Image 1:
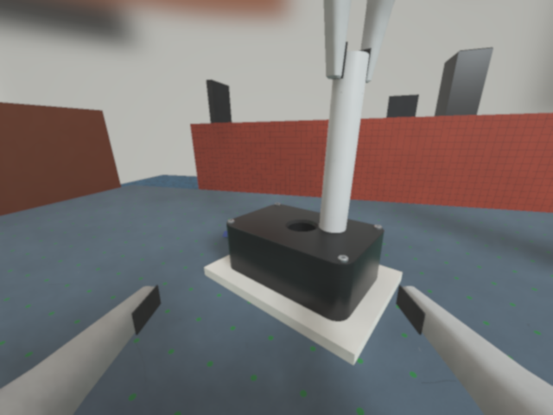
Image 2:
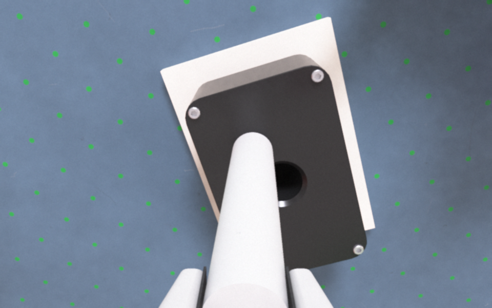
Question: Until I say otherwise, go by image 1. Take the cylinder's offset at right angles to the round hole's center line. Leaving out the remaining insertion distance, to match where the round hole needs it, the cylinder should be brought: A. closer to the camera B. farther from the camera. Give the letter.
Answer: B

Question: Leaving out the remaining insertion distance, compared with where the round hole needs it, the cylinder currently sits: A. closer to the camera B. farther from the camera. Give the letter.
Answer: A

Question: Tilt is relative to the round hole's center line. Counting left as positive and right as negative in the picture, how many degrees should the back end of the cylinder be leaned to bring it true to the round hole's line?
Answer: 2°

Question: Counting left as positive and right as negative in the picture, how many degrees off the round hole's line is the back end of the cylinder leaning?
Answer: -2°

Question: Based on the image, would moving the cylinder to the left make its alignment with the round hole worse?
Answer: No
